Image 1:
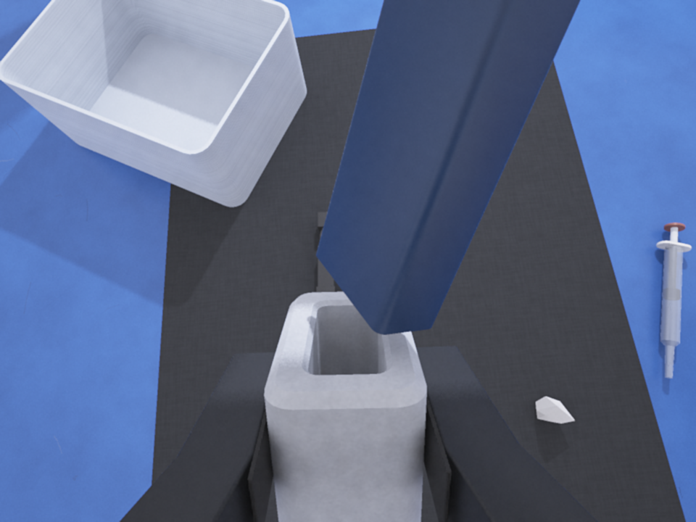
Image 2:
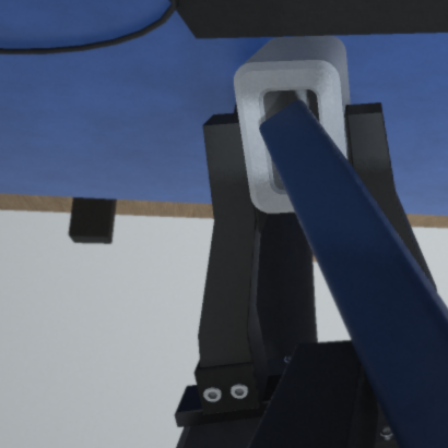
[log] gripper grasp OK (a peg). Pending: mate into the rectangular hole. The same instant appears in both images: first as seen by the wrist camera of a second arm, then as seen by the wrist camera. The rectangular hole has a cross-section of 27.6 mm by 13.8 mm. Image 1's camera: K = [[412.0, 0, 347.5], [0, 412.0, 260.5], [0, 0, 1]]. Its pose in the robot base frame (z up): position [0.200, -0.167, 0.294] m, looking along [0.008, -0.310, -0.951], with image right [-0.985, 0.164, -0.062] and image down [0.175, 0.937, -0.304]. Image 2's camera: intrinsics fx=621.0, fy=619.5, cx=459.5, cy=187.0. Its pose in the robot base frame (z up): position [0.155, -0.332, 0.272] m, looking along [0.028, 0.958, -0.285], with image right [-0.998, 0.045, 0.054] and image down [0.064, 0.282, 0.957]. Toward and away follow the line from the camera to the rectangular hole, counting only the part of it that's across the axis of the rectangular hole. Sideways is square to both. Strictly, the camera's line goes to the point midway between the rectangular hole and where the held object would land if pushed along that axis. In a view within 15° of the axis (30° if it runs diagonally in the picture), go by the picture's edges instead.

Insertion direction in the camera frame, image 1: [0.03, 0.94, 0.34]
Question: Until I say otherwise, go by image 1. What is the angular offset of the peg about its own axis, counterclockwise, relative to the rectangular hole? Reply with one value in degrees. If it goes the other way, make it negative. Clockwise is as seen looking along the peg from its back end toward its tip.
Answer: 29
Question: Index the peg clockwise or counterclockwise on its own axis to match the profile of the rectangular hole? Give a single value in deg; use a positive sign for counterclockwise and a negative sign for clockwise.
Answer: -29
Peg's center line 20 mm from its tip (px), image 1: (403, 190)
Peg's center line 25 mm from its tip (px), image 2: (334, 196)
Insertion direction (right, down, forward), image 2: [-0.14, -0.35, 0.93]
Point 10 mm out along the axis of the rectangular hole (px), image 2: (290, 153)
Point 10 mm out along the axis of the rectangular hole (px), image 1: (346, 284)
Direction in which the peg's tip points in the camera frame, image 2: [-0.42, -0.44, 0.79]
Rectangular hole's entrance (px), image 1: (347, 330)
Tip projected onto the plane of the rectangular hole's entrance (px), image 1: (370, 330)
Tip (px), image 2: (309, 151)
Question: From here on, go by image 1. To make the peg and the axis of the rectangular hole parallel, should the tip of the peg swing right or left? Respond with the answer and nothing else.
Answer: Right
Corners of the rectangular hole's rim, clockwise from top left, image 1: (317, 302), (377, 300), (388, 370), (306, 372)
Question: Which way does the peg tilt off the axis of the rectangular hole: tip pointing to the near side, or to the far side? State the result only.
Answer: Far side
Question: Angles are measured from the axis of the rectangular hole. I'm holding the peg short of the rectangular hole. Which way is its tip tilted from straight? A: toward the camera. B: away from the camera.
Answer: B
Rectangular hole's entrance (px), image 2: (294, 142)
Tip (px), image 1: (369, 287)
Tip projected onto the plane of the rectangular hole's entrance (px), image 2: (312, 141)
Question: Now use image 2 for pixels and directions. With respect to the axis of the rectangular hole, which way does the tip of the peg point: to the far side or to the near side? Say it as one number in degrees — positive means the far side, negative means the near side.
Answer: -1
